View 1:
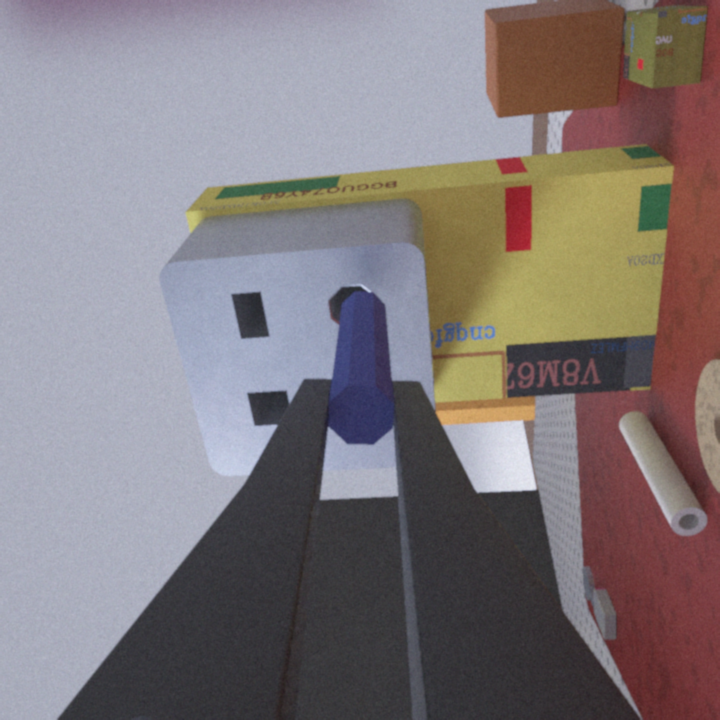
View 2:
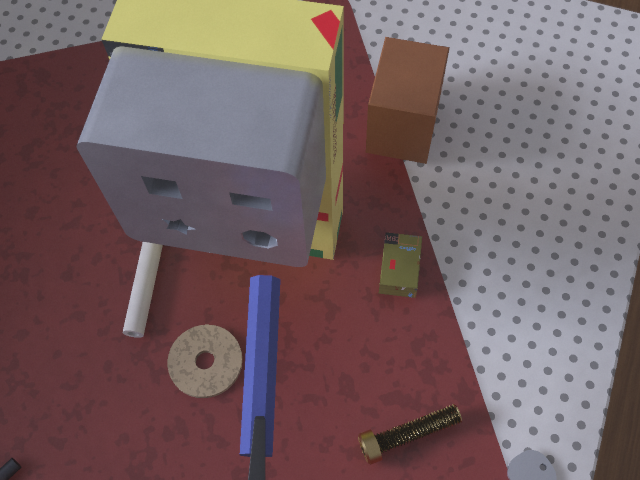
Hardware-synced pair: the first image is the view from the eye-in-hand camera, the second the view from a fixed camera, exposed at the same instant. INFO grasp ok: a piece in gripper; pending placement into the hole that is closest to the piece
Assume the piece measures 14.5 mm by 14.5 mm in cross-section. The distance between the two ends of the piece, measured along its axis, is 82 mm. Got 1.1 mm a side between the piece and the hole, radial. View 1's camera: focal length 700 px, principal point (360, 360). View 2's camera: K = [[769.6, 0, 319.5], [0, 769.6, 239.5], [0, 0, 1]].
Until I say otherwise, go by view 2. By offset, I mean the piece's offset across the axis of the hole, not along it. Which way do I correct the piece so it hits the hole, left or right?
left
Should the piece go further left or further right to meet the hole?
left
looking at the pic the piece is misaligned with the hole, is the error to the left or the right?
to the right
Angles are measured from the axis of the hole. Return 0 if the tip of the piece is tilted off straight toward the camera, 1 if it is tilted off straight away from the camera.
0
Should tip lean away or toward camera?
away
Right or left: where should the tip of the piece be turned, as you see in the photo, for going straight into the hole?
right
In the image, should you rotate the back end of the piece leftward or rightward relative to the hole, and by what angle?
Leftward, 10°
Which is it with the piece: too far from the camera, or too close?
Too far from the camera, 4 mm.
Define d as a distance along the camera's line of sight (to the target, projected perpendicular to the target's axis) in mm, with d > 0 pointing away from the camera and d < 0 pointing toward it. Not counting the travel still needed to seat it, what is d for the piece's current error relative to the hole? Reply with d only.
4
